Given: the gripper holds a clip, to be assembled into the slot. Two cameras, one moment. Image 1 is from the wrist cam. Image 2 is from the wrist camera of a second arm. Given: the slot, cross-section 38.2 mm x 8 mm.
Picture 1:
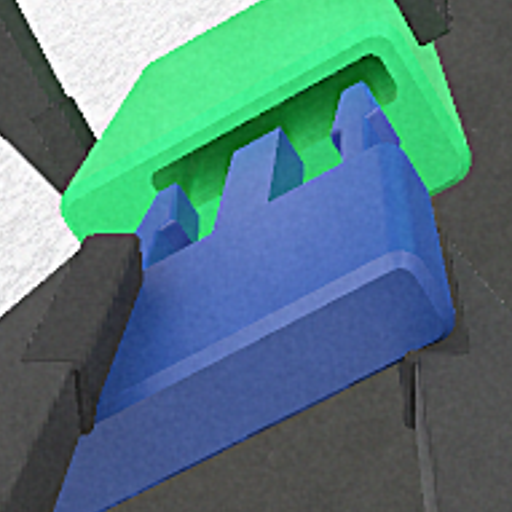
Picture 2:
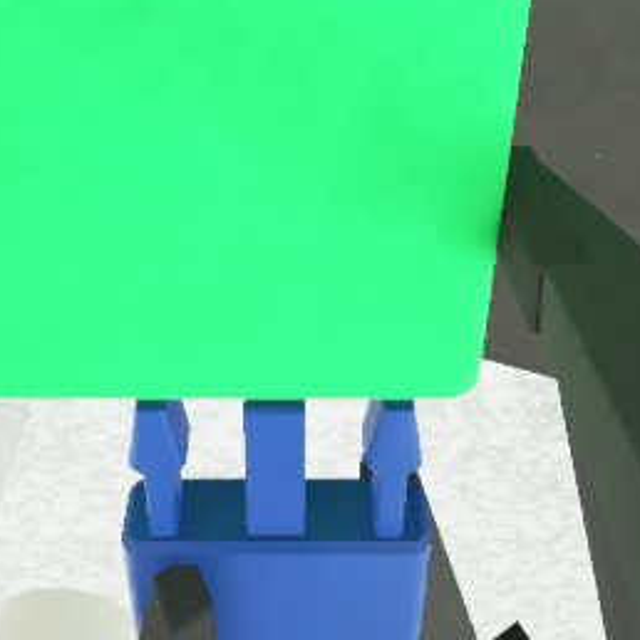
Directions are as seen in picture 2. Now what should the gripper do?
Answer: It's lined up and straight, so slide it straight in.
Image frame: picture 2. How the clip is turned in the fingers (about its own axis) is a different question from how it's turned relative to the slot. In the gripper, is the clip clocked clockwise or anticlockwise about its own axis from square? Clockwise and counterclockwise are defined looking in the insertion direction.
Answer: anticlockwise
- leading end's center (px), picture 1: (269,157)
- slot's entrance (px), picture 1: (273,136)
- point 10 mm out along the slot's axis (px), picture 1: (268,166)
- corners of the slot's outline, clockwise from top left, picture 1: (146,176), (375,49), (403,96), (176,219)
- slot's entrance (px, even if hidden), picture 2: (274,344)
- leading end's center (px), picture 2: (274,385)
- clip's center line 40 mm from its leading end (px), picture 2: (277,573)
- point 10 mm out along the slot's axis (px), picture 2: (274,400)
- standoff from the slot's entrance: 7 mm
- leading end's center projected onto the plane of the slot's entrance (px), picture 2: (274,345)
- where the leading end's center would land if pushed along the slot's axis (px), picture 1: (273,136)
